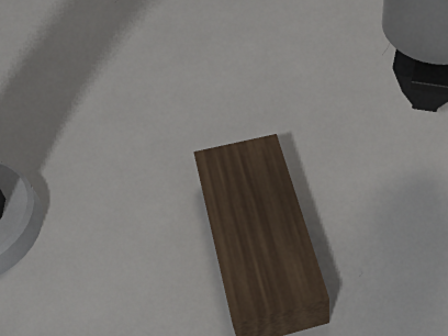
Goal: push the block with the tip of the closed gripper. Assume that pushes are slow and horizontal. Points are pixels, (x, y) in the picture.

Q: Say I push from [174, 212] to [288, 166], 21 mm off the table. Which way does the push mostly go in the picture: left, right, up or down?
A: right

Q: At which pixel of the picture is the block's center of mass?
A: [259, 234]

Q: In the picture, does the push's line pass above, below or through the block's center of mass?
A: Above it

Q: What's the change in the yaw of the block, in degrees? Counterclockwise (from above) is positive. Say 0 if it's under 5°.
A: -51
